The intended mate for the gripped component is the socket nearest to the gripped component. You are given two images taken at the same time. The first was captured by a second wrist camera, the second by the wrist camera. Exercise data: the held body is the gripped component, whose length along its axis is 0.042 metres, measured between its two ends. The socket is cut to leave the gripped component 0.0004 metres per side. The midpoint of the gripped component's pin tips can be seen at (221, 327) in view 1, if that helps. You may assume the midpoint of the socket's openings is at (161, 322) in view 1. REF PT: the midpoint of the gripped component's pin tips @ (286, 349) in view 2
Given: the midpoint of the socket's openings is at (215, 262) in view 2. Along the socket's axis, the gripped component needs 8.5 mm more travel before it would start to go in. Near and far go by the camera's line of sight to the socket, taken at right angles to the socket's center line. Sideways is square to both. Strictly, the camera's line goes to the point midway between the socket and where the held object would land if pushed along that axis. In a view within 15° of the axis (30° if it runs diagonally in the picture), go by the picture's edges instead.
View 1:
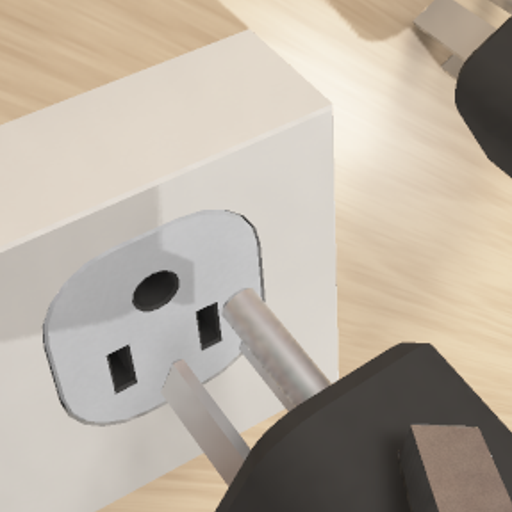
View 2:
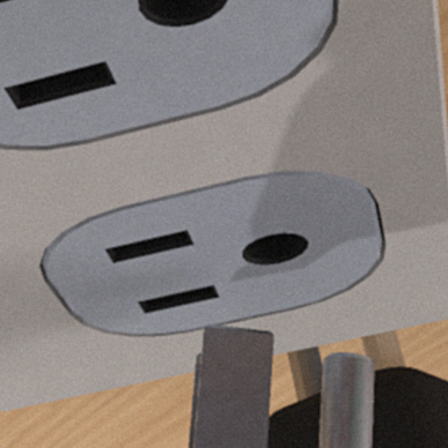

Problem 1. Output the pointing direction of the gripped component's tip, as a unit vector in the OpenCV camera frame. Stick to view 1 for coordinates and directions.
[-0.59, -0.64, 0.48]
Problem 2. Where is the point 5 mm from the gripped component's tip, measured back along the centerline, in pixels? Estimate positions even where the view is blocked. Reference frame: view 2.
(283, 401)
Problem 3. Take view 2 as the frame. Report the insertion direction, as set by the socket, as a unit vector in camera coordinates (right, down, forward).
[-0.09, -0.83, 0.56]
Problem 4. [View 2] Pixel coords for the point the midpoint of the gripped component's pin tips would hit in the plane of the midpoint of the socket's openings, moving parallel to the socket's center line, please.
(269, 271)
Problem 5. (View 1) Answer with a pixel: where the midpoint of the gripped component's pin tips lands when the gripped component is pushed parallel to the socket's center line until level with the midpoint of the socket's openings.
(189, 282)
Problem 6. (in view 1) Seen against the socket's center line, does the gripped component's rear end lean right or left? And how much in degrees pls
right, 2.6 degrees
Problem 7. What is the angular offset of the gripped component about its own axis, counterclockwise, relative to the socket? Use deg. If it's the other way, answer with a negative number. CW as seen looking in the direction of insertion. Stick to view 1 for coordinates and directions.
-14.7
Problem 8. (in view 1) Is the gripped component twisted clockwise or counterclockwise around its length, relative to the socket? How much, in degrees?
clockwise, 14.7 degrees
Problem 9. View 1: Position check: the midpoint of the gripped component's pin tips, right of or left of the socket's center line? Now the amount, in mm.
right, 5.6 mm
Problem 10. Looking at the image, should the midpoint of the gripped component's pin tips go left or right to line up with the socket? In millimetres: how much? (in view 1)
left, 5.6 mm
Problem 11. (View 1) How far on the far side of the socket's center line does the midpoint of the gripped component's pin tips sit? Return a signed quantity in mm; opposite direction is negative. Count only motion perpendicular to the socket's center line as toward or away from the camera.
-3.2
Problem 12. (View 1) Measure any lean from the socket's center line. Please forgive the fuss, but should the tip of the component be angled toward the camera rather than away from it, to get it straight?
No
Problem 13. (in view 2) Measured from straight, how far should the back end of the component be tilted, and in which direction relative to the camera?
9.0°, toward the camera
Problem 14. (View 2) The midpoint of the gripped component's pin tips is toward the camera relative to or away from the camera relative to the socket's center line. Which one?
away
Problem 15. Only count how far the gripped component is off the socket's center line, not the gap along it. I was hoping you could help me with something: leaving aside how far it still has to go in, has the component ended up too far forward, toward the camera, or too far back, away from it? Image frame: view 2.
back
